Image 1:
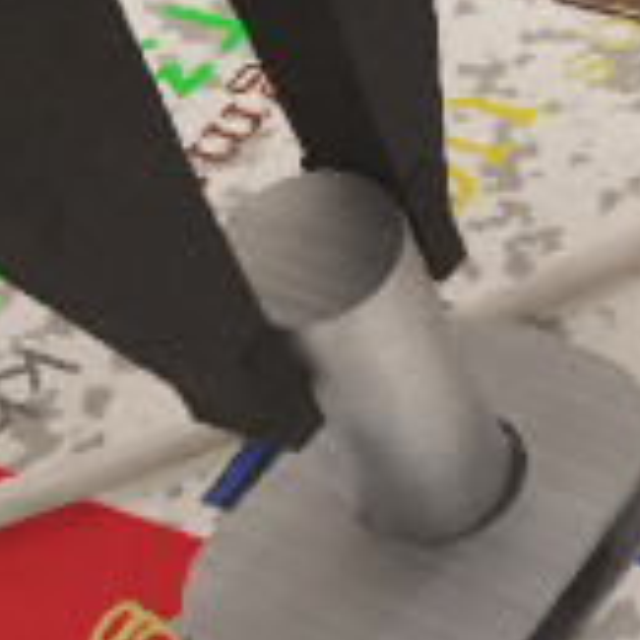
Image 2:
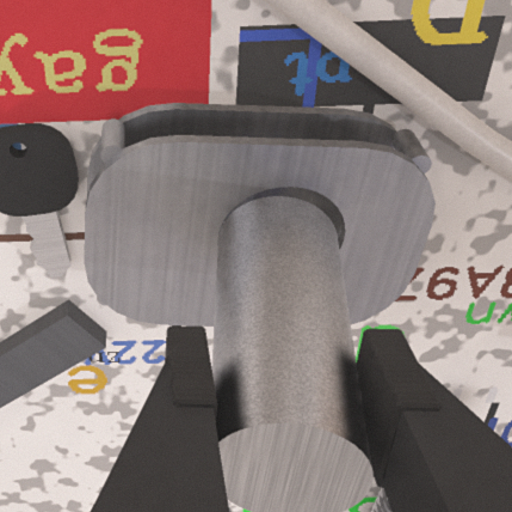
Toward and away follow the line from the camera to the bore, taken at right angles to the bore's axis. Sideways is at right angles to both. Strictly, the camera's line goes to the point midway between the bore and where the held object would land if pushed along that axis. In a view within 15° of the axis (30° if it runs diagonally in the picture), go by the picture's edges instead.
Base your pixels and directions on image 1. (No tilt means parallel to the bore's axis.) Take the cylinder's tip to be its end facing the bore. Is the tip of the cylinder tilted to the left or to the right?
The tip is tilted to the right.

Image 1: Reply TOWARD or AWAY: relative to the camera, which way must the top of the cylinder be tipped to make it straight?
AWAY

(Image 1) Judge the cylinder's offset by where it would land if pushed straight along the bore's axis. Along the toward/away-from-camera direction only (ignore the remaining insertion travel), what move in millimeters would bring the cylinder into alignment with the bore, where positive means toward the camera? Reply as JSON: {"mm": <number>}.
{"mm": -1}

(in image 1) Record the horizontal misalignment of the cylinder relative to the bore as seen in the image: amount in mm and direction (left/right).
1 mm left

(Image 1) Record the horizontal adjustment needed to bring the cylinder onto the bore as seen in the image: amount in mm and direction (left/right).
1 mm right
